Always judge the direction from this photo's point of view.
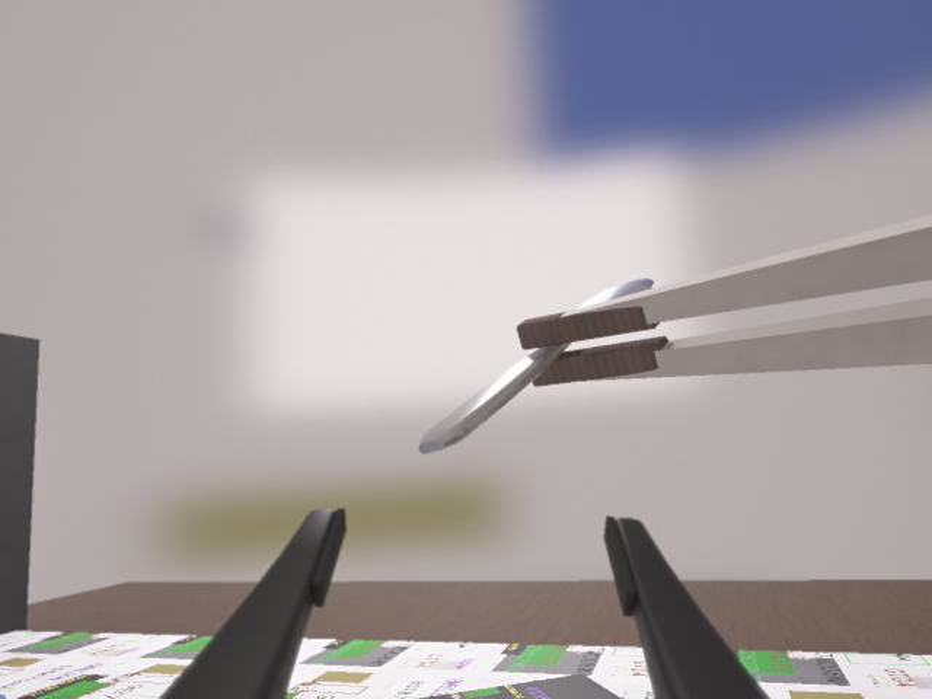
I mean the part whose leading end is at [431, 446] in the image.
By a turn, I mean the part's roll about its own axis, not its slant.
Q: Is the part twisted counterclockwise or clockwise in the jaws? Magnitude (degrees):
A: counterclockwise, 9°
